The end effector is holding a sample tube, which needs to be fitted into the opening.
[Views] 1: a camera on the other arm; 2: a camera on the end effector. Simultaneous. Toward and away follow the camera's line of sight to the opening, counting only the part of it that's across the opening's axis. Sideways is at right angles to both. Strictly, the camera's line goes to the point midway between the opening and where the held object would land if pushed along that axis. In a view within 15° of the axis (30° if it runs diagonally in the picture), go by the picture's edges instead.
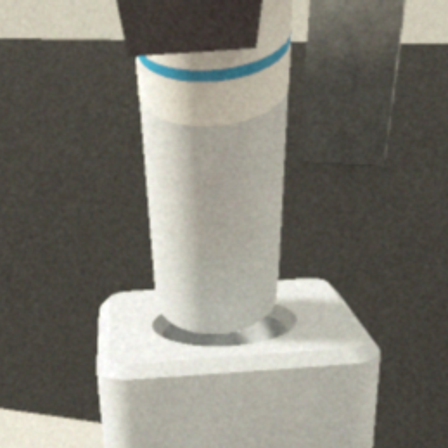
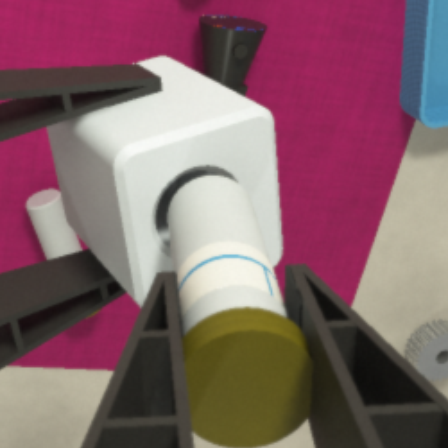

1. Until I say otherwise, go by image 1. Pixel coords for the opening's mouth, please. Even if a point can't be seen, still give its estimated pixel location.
(223, 321)

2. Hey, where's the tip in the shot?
(216, 299)

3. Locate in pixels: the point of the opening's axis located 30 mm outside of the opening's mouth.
(221, 126)

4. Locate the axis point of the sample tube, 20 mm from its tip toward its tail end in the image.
(214, 190)

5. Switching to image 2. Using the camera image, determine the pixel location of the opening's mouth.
(198, 215)

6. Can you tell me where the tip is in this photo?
(210, 214)

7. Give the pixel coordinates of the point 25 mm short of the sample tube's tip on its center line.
(220, 263)

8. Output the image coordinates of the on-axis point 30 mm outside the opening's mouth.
(260, 266)

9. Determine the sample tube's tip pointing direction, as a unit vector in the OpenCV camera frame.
[0.01, -0.52, 0.85]

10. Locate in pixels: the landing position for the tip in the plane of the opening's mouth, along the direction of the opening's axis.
(203, 209)

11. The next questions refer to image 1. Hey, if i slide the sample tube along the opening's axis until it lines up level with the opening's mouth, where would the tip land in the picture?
(216, 318)

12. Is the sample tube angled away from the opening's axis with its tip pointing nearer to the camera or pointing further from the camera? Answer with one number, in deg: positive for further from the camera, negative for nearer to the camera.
+21

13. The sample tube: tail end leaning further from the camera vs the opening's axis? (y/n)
no

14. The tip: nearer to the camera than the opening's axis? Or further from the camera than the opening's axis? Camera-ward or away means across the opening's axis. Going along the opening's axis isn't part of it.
further

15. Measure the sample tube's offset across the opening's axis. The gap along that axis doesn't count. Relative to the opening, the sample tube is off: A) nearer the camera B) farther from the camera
B

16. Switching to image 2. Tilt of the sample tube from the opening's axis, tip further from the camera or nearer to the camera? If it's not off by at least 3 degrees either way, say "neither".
further

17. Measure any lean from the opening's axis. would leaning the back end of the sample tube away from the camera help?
yes

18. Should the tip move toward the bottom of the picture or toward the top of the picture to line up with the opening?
down

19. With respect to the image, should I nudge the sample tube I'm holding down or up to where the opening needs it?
down
